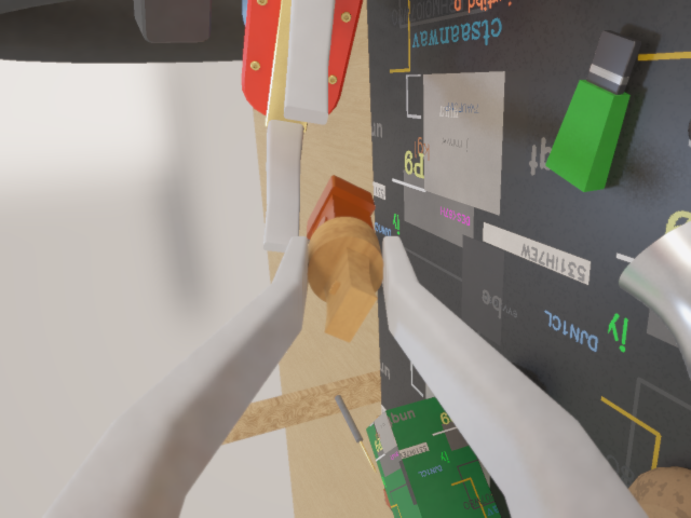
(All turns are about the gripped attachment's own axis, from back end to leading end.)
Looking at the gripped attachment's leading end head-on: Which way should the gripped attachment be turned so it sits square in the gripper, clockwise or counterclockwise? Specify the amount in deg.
28° clockwise
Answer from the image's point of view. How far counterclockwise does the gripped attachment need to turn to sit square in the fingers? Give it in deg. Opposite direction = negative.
28
